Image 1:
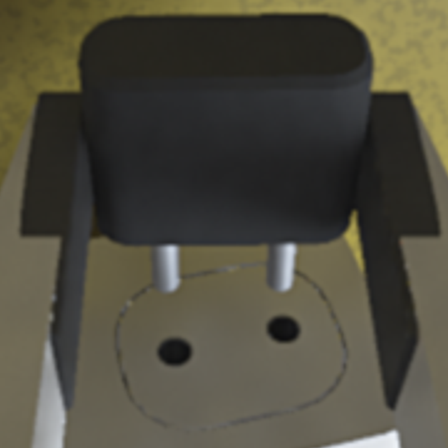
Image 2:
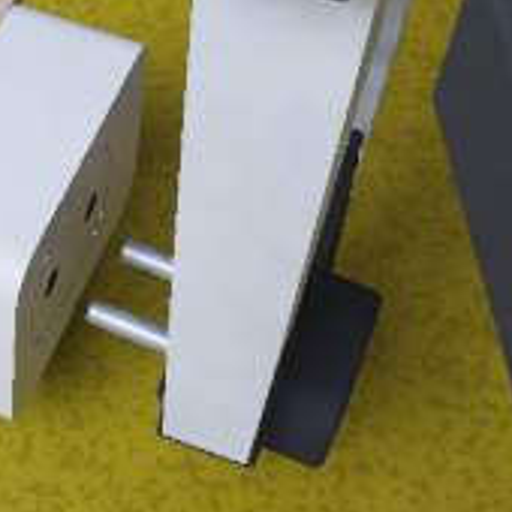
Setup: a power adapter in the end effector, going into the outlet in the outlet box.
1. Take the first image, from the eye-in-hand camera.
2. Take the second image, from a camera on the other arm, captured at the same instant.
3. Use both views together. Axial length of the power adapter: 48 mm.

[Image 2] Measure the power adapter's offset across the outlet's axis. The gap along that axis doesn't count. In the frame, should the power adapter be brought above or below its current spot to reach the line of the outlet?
Above

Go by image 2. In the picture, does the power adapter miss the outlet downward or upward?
It misses downward in the picture.

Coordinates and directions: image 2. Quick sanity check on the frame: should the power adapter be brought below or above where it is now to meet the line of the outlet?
Above

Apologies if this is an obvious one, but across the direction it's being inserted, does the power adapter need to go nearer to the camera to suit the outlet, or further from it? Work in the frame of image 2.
nearer

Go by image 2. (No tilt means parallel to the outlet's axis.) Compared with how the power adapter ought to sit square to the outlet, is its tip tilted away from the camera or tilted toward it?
Toward it

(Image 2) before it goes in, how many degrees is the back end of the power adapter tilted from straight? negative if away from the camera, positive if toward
-3°

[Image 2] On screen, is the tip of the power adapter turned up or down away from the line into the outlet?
up

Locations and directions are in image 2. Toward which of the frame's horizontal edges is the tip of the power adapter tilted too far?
Toward the top edge
